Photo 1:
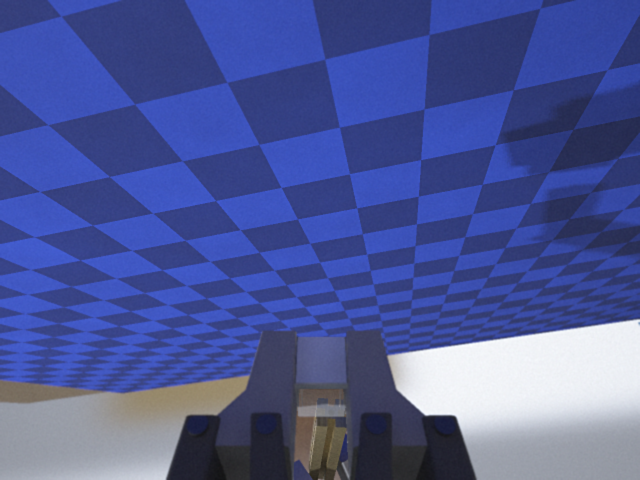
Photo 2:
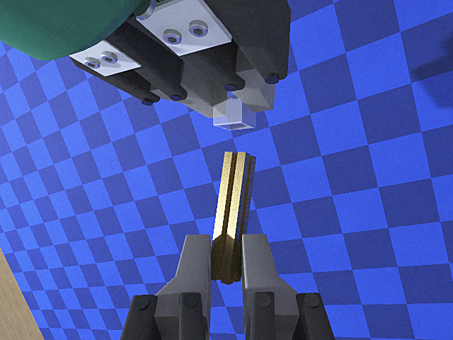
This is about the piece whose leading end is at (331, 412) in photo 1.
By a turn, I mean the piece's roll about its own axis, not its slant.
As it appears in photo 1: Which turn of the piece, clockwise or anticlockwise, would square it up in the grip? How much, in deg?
31° anticlockwise
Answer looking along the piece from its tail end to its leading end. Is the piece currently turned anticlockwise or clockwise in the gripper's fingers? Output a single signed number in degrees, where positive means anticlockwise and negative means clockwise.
31
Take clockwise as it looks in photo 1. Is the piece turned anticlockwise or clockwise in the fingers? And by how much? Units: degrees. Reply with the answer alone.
31° clockwise
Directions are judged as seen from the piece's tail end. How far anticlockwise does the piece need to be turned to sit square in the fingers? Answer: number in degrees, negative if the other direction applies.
-31
